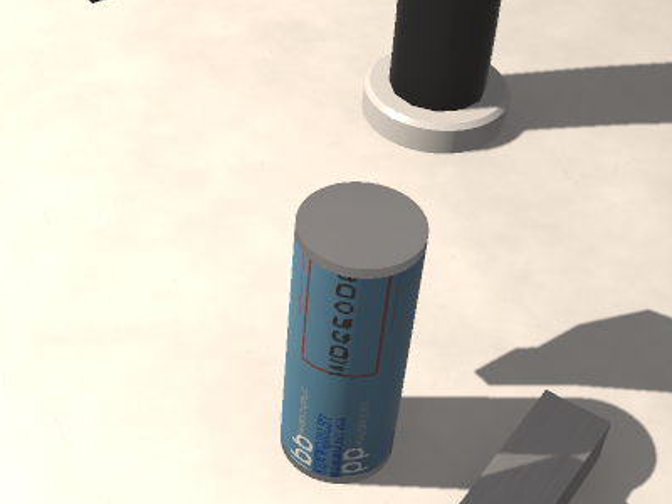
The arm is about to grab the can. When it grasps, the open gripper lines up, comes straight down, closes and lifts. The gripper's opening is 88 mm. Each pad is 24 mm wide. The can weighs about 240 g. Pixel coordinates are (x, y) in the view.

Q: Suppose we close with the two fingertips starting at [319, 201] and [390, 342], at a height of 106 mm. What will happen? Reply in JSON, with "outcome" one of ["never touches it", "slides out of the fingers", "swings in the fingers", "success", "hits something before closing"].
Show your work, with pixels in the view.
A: Way in: clear.
The fingers overlap it by 28 mm from their tips.
Width at the pads: 53 mm
Once gripped, the pads press on it head-on.
Weight: about 240 g
Center of mass: [348, 340], 1 mm horizontally from the middle of where it's gripped
The pads can hold that.
Answer: {"outcome": "success"}
